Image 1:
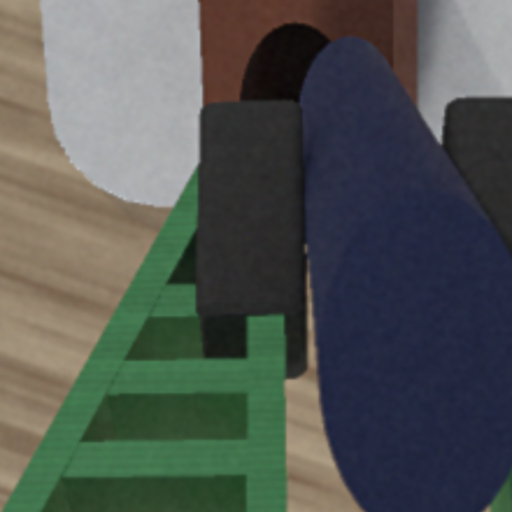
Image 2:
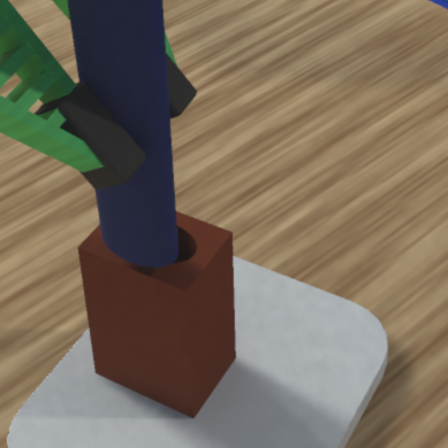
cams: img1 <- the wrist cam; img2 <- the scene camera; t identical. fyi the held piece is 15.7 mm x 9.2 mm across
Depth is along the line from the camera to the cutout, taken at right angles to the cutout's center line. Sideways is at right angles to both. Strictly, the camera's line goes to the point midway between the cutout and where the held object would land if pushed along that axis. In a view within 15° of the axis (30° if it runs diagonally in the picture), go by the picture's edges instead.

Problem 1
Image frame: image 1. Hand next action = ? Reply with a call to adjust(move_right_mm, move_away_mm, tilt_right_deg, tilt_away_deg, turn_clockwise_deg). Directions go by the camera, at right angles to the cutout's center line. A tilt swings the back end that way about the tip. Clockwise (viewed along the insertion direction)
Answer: adjust(-4.6, 2.3, -5, 9, 0)
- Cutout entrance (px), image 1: [297, 117]
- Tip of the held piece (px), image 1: [350, 127]
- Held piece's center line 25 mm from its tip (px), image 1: [366, 180]
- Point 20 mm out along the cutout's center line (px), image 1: [262, 180]
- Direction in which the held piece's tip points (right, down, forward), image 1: [0.02, -0.22, 0.98]
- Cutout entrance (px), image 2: [155, 239]
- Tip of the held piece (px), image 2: [139, 242]
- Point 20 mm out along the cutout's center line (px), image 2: [148, 158]
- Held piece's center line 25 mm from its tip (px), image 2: [130, 154]
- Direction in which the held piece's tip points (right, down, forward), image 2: [0.00, 0.71, 0.70]
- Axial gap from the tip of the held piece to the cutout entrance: 3.9 mm
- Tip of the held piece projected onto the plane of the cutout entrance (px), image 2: [141, 257]
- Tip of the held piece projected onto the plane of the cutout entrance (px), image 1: [354, 116]
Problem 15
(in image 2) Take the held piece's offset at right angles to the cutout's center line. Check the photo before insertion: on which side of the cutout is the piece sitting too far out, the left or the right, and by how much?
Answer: The left, 3.0 mm
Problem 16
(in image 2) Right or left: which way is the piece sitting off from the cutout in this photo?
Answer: left
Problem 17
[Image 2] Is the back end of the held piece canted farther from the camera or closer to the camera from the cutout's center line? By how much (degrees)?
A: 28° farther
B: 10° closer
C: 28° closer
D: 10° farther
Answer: B
